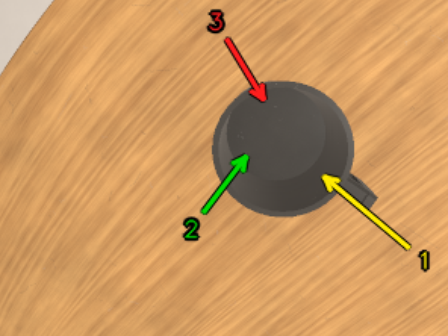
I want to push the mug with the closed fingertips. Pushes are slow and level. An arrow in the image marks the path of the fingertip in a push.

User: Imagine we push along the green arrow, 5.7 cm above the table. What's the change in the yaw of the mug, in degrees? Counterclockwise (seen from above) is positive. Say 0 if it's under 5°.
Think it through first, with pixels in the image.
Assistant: The push goes from [204, 211] to [245, 157].
In the image, it goes mostly up.
The center of mass is at [286, 144]. Projected to the push's height, it's at [290, 150].
The push's line passes left of the center of mass.
Pushing up, left of the center of mass, turns it clockwise.
Answer: -18
